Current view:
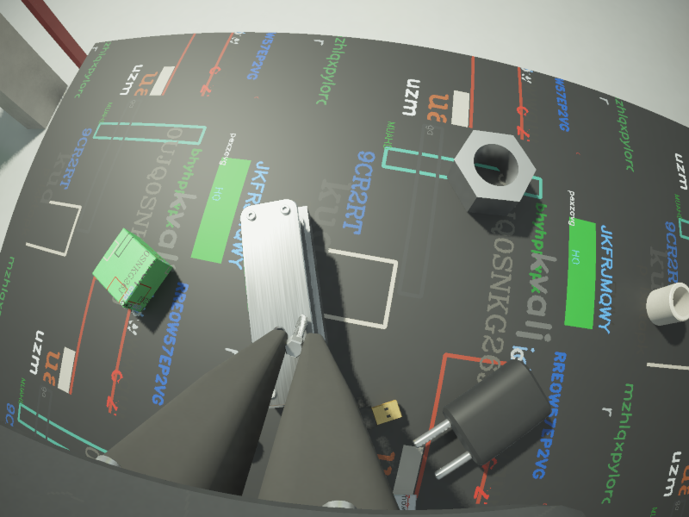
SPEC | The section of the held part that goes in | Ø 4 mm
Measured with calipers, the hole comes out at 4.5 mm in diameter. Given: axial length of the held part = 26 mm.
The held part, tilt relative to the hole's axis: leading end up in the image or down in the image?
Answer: up

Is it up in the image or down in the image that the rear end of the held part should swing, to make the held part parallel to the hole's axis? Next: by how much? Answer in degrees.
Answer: up, 29 degrees

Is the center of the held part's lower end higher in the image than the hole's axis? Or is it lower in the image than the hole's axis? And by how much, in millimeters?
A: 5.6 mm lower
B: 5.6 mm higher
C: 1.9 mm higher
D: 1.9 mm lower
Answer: B

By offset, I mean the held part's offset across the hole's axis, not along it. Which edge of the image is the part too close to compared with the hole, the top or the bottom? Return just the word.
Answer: top
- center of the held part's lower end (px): [303, 319]
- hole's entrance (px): [279, 333]
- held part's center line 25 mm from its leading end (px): [294, 347]
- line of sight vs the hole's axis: 13 degrees
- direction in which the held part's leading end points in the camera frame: [0.02, -0.24, 0.97]
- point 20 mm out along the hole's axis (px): [267, 329]

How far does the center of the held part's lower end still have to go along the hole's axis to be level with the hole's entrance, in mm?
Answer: Hard to tell when looking along the axis: roughly 0 to 11 mm. A look from the side would help.
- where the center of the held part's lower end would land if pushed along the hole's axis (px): [304, 319]
